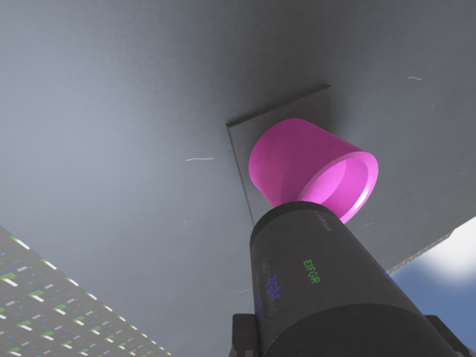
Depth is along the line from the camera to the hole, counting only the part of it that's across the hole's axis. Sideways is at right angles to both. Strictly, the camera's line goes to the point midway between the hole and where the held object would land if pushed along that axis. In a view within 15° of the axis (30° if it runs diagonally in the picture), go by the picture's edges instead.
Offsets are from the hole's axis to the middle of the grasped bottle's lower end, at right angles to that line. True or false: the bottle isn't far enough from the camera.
True

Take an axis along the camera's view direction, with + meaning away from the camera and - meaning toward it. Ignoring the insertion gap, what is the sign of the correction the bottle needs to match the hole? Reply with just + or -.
+

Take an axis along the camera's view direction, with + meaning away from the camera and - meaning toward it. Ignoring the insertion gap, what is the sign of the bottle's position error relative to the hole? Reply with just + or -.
-

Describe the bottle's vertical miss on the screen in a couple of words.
Too far down

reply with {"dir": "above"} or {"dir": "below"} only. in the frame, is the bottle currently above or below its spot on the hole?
{"dir": "below"}

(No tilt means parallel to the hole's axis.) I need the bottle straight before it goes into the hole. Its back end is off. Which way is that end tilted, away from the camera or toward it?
Toward the camera.

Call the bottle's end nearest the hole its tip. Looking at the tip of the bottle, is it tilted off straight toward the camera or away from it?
Away
